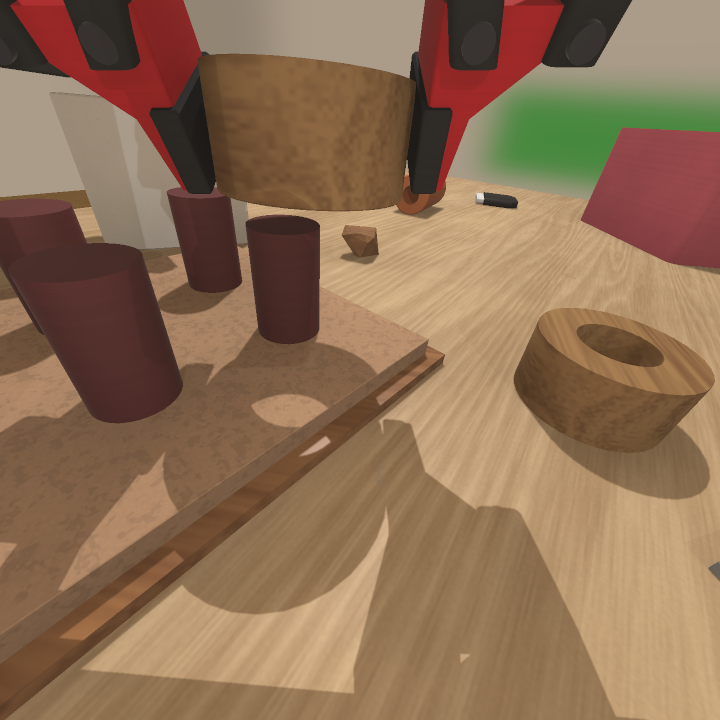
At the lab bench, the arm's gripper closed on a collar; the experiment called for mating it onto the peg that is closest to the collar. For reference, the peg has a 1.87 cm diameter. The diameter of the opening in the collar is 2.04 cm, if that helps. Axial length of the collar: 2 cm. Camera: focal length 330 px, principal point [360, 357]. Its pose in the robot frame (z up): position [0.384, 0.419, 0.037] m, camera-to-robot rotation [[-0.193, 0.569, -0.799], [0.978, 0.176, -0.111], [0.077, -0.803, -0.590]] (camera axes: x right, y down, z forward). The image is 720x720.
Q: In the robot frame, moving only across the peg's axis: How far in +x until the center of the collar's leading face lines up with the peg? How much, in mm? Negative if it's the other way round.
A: -4.1

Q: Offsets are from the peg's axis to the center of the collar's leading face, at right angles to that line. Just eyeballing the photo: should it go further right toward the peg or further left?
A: It should go further left.

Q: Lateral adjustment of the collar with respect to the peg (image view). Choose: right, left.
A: Left

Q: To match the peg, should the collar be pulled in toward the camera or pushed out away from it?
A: Pushed out

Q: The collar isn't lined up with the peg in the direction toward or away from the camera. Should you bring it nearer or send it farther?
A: Farther

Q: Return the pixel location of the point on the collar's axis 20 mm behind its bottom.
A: [312, 78]

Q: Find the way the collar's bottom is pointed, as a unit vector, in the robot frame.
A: [0.03, 0.01, -1.00]

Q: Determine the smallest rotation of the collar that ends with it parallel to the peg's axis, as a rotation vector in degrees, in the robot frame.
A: [-1, 2, 0]

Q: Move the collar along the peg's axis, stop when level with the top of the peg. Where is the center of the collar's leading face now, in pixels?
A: [313, 233]

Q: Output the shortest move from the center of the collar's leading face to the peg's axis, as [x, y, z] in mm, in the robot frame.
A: [-4.1, -9.2, 0.0]

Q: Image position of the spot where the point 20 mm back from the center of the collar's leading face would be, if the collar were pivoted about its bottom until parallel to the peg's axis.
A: [312, 77]

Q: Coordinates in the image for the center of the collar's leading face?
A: [312, 192]

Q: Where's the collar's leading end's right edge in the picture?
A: [398, 196]

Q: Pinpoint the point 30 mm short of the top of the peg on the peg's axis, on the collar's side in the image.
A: [274, 70]
